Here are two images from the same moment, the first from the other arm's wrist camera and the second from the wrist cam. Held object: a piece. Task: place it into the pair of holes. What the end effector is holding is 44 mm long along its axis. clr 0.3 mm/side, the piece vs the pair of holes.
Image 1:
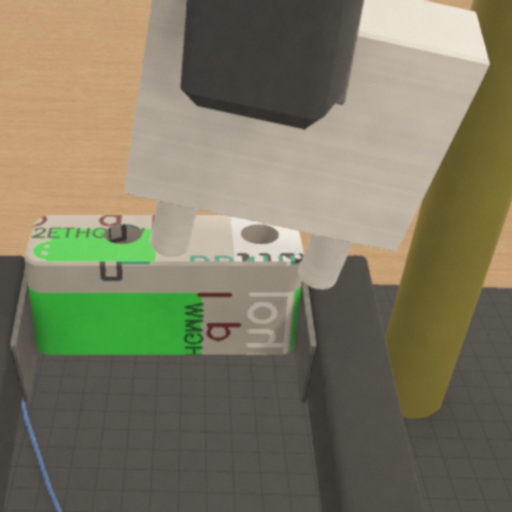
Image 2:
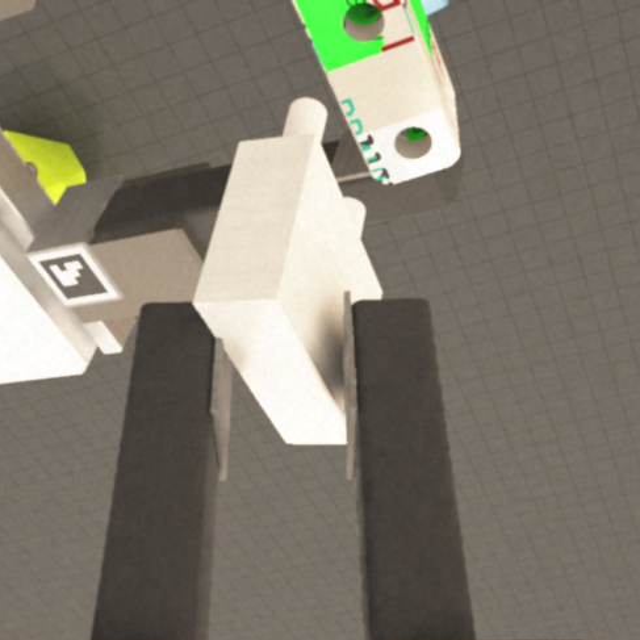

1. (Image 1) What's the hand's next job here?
Swing the piece's back end 10° left and 11° away from the camera, pivoting on its leading end. Turn it 7° counterclockwise, as seen from its back end. Move the piece 0.0085 m left and 0.0132 m away from the camera. Then push it straight in.
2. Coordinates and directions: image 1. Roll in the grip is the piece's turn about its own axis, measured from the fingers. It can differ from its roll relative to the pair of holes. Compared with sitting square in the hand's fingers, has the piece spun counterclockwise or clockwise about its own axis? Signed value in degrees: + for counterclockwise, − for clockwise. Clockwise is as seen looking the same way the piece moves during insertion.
18
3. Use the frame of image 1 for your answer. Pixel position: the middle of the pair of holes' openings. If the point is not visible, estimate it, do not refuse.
[191, 233]
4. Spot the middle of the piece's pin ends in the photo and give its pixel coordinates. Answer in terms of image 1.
[242, 261]
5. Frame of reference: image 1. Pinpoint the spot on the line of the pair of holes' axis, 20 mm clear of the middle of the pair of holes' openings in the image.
[192, 126]
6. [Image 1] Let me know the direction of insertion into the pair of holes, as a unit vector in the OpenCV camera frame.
[0.00, 0.82, 0.57]
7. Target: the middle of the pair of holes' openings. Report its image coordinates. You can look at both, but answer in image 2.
[389, 85]
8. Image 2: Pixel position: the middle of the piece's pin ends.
[329, 160]
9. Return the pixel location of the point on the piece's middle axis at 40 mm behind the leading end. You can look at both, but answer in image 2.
[286, 357]
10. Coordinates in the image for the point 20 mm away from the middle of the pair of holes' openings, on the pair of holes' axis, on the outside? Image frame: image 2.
[389, 153]
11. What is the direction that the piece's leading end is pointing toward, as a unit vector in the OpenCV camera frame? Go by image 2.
[0.18, -0.82, 0.54]
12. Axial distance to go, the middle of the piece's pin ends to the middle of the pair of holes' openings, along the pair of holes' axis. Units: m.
0.0033 m
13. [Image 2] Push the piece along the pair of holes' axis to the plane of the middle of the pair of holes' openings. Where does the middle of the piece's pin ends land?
[330, 149]
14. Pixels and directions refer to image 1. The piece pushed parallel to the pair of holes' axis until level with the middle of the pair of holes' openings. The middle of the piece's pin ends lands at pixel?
[241, 279]
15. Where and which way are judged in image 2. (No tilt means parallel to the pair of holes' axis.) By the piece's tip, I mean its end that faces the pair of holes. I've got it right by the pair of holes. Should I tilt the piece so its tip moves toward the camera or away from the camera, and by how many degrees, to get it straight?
Tip away from the camera, 13°
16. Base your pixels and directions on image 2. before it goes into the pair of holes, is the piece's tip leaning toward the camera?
yes
